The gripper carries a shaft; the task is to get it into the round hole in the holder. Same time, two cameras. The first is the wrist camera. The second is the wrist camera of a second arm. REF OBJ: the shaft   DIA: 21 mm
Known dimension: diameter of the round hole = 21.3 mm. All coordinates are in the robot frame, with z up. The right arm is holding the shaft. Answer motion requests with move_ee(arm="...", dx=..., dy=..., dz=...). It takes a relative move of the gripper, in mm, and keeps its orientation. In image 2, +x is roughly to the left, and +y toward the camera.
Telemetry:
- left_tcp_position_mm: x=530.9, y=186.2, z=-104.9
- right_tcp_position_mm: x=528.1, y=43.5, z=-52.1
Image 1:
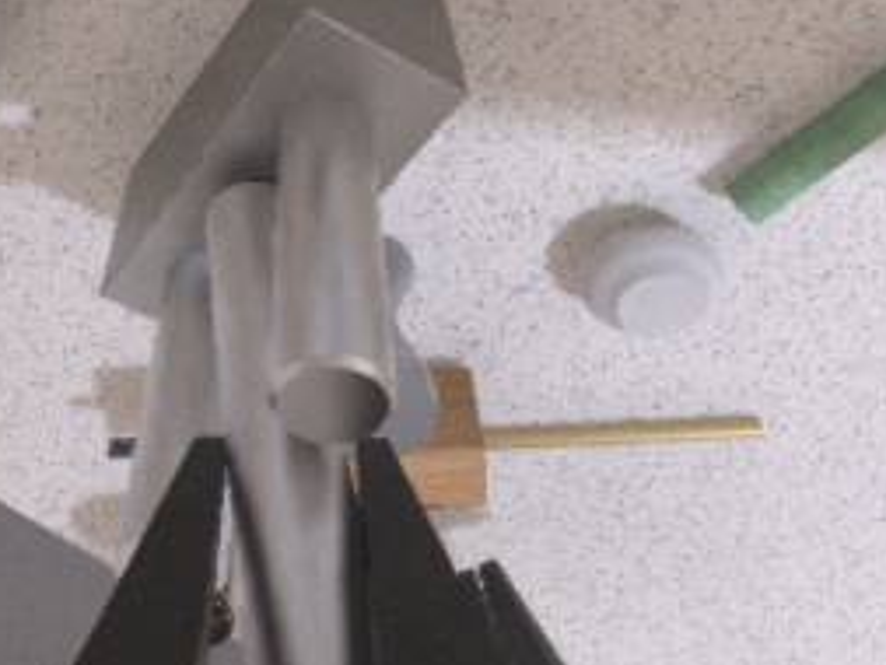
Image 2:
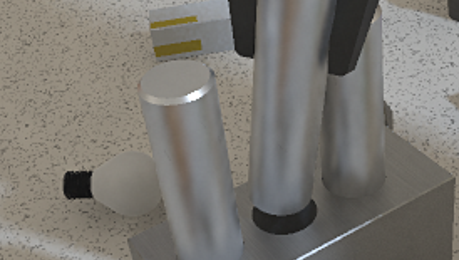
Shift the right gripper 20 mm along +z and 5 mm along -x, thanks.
move_ee(arm="right", dx=-5.0, dy=0.0, dz=20.0)
